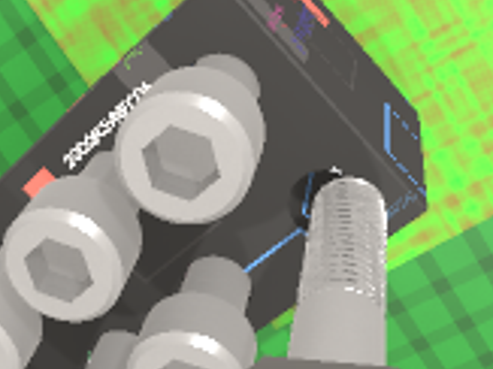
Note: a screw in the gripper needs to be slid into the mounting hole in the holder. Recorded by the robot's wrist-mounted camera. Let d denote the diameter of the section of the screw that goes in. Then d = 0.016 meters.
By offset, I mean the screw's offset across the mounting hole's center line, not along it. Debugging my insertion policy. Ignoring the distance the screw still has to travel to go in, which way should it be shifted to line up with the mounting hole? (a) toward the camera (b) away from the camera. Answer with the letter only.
b

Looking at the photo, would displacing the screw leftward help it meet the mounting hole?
Yes

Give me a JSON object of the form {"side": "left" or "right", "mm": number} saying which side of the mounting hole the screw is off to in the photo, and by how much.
{"side": "right", "mm": 5.2}
